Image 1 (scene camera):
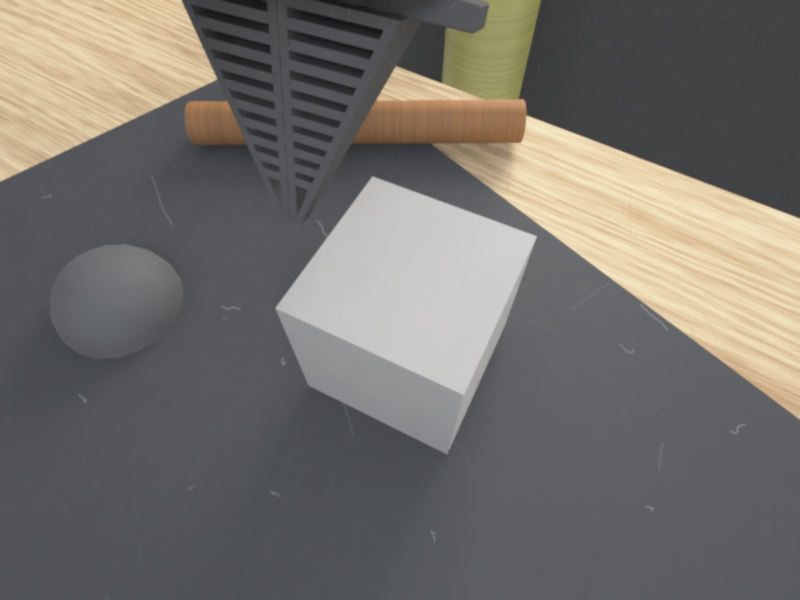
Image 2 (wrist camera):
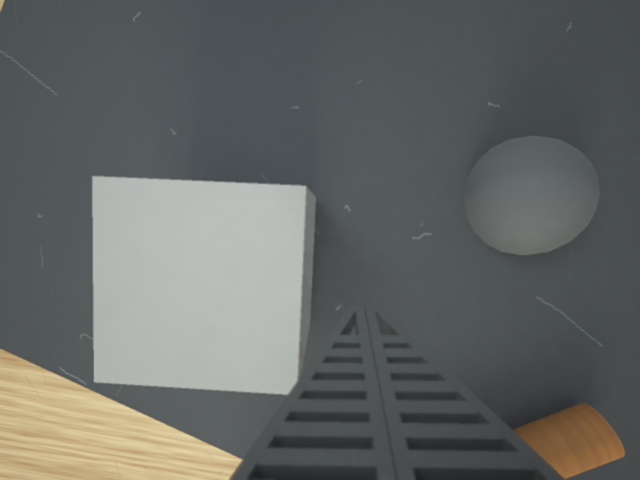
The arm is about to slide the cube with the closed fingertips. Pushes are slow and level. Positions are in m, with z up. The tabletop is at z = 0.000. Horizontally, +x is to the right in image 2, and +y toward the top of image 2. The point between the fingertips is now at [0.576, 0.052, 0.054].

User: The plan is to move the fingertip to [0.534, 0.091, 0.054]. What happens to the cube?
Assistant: It slides, and turns counterclockwise by about 35° (seen from above).
